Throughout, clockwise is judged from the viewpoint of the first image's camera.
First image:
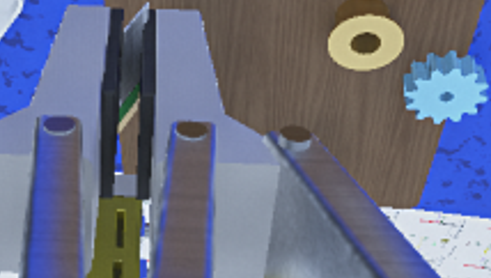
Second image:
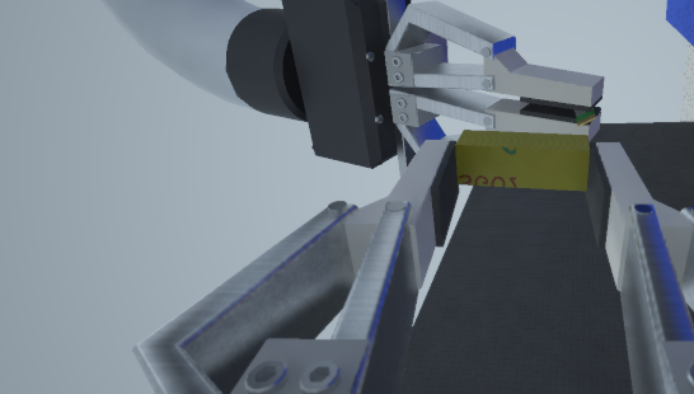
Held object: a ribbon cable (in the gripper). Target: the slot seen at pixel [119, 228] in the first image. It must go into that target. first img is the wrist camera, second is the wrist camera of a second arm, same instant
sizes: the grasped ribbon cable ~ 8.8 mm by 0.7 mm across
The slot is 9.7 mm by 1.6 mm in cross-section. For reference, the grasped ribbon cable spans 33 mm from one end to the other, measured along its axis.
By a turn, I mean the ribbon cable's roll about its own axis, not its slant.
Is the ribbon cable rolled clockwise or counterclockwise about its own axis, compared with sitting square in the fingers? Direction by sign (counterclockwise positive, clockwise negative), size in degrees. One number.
-28
